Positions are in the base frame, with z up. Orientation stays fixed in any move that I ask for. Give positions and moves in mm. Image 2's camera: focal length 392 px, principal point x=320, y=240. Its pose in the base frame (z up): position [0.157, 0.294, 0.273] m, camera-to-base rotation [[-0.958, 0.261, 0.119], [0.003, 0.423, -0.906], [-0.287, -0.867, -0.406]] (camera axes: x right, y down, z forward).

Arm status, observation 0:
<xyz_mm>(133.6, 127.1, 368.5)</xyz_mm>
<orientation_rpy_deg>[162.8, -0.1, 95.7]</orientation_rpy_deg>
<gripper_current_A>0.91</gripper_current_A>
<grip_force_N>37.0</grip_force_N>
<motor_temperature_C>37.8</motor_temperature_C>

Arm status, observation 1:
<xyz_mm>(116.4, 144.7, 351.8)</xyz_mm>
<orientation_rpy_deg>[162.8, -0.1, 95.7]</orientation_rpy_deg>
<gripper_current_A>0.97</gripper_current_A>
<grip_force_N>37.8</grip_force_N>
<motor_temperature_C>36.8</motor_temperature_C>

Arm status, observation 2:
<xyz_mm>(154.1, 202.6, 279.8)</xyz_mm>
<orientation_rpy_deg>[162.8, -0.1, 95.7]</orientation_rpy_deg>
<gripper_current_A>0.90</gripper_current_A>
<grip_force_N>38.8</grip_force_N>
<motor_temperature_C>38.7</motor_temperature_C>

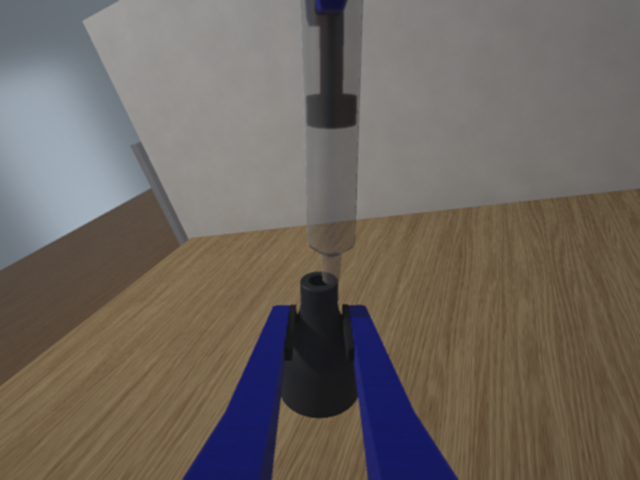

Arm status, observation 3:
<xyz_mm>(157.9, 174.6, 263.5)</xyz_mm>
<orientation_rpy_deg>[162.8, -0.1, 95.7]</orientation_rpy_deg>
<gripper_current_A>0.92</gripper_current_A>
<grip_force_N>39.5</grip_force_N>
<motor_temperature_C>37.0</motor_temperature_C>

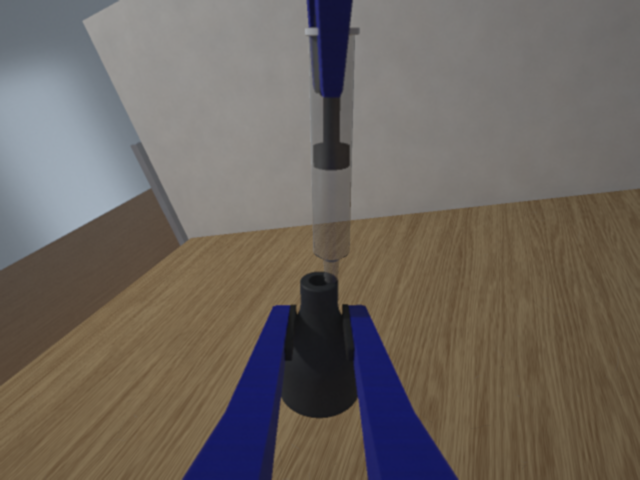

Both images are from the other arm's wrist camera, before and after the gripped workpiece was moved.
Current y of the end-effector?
174.6 mm
